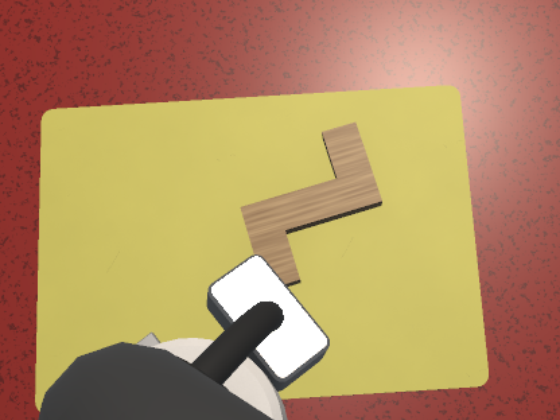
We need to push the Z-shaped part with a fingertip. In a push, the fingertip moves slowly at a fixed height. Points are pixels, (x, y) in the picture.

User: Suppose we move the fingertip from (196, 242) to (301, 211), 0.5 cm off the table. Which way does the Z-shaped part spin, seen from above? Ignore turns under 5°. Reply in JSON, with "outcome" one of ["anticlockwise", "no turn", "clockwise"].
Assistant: {"outcome": "no turn"}
